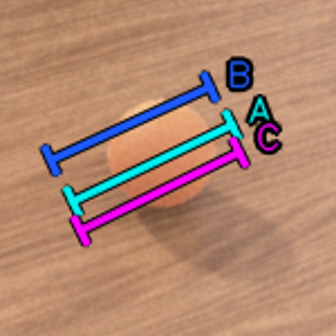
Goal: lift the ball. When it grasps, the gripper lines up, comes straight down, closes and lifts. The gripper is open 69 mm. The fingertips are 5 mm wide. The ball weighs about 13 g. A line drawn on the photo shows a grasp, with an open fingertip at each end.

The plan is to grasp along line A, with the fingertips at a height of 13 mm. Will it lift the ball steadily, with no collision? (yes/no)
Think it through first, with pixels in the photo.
Open fingertips: (72, 201) and (232, 125)
Way in: clear.
The fingers overlap it by 21 mm from their tips.
Width at the pads: 33 mm
Once gripped, the pads press on it head-on.
Weight: about 13 g
Center of mass: (161, 153), 1 mm horizontally from the middle of where it's gripped
The pads can hold that.
Answer: yes
